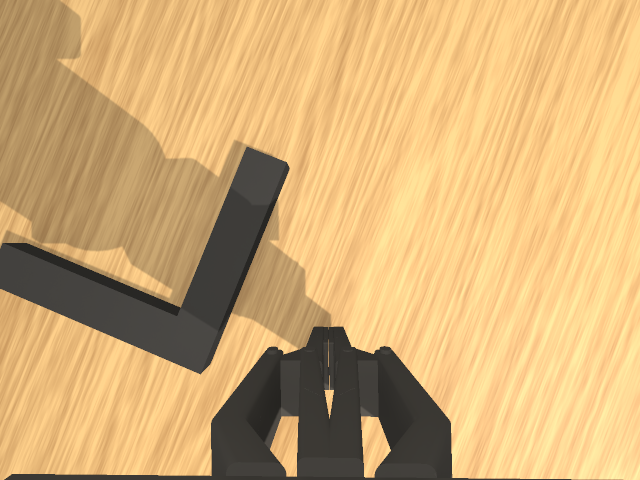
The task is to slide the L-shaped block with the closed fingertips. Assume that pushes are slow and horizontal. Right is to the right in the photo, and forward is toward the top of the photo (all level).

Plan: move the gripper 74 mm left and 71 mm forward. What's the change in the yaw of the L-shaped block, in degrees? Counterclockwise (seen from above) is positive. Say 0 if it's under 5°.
29

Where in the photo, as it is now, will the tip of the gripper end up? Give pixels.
(196, 218)

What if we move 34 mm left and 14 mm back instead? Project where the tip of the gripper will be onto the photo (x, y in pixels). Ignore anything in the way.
(266, 371)

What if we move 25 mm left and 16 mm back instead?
(283, 375)

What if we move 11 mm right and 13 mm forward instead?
(349, 321)
